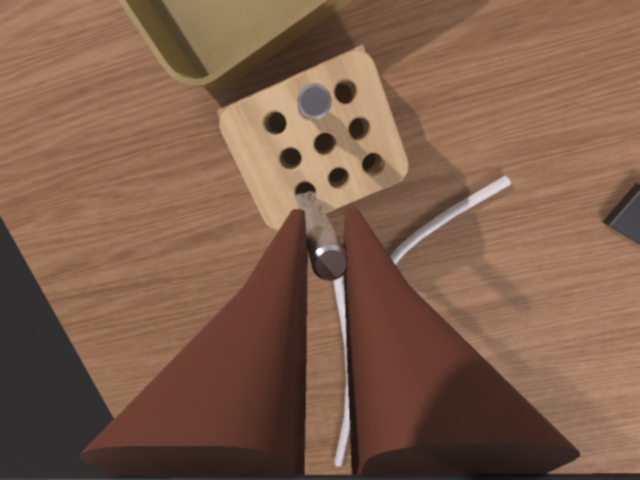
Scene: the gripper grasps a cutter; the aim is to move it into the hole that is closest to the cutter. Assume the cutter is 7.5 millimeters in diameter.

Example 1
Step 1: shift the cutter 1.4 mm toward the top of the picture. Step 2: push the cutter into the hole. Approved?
No. Tilt the cutter's rear end 4° to the left, pivoting on its leading end. Then make that move, and push it straight in.
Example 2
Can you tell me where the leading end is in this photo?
[305, 197]
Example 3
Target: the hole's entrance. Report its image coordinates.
[305, 192]
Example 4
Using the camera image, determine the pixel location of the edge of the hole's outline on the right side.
[316, 192]
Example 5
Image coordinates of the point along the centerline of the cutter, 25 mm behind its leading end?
[311, 213]
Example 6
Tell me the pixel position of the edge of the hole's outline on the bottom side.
[305, 203]
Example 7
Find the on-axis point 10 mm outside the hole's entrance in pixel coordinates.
[305, 198]
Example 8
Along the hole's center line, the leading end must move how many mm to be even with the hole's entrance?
Can't tell exactly when looking along the axis: roughly 0 to 8 mm. A side view would settle it.
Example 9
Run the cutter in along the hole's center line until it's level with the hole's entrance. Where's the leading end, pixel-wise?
[305, 196]
